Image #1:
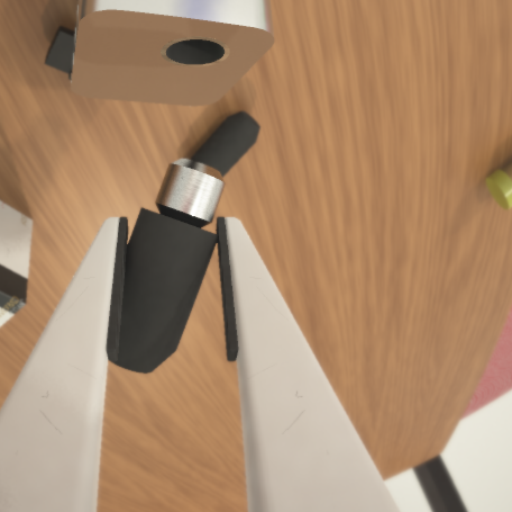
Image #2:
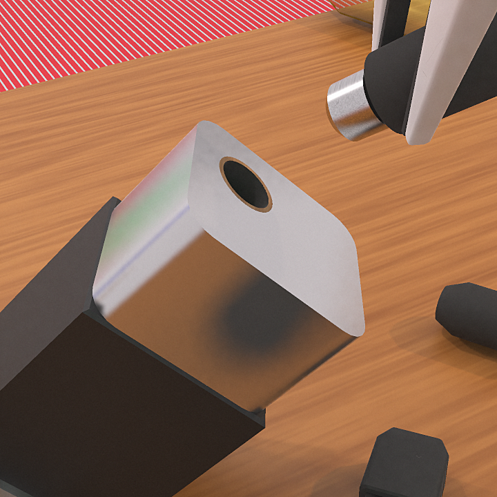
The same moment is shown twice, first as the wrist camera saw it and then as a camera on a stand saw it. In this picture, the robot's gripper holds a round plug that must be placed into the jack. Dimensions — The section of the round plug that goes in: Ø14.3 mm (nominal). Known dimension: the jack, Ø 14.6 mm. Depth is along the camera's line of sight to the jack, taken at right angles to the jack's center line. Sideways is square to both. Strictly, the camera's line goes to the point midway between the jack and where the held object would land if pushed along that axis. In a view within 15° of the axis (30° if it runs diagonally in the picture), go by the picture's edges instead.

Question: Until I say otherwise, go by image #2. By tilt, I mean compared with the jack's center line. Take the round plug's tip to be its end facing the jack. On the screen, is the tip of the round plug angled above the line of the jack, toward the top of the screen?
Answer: Yes

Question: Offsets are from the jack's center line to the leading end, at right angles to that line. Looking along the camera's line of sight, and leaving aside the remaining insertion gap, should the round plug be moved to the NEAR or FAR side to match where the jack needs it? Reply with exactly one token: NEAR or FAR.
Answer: NEAR

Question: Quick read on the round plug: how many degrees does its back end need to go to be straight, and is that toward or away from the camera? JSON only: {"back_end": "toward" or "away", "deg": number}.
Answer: {"back_end": "away", "deg": 13.1}

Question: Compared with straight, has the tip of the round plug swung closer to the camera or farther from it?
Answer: farther

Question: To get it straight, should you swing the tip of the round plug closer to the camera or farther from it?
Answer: closer

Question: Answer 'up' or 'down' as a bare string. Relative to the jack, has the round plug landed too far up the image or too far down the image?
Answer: down

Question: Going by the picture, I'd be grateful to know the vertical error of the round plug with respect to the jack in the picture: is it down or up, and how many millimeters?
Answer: Down, 3.0 mm

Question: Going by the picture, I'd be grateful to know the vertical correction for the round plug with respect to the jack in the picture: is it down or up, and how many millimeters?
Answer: Up, 3.0 mm
